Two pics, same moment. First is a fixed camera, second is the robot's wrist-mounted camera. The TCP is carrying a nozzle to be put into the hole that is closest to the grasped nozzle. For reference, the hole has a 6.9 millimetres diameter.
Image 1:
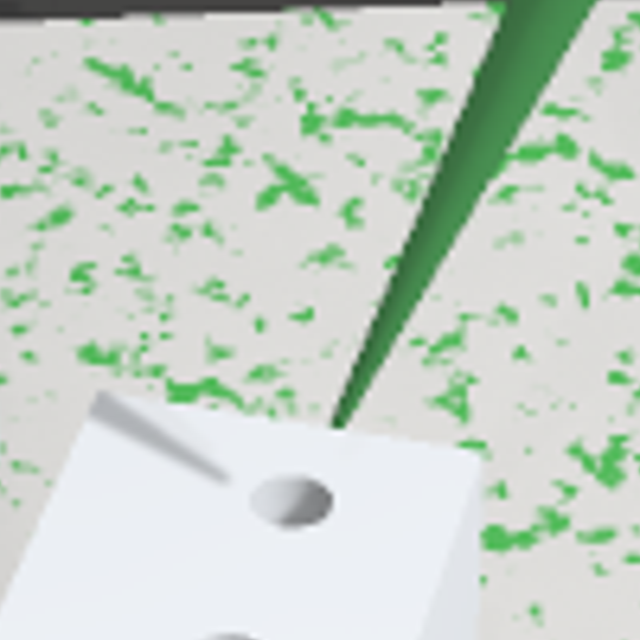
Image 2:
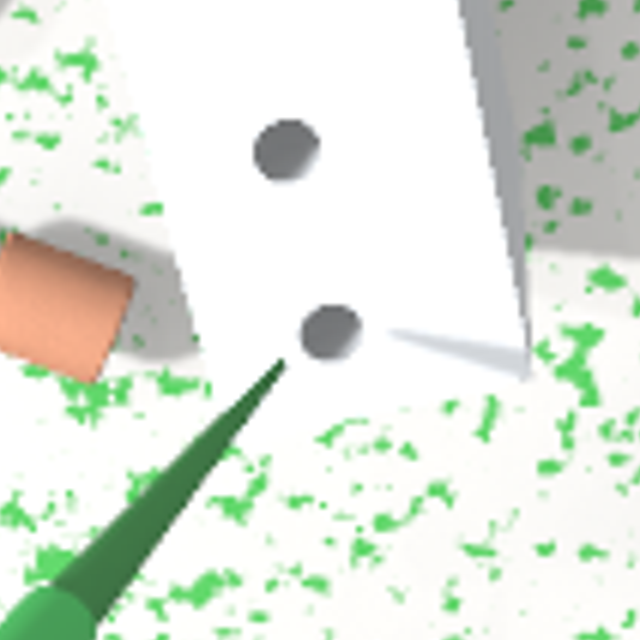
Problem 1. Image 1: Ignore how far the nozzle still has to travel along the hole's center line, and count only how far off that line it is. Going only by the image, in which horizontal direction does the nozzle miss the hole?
Rightward

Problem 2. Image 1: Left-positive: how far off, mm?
-4 mm

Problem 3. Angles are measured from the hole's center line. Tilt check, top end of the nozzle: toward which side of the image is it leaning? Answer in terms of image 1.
Right

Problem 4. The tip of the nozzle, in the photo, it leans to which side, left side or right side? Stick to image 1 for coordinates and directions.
left

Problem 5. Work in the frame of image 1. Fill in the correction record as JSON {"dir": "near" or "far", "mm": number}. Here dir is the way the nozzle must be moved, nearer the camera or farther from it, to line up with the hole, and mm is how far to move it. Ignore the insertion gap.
{"dir": "far", "mm": 3}

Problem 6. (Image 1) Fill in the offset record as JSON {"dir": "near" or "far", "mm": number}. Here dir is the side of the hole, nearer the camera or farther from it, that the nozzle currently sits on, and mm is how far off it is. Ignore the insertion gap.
{"dir": "near", "mm": 3}

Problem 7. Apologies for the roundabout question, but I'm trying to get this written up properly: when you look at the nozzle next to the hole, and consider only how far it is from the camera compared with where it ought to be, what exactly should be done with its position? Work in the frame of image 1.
Move it farther from the camera

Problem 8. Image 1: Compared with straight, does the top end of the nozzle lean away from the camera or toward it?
toward
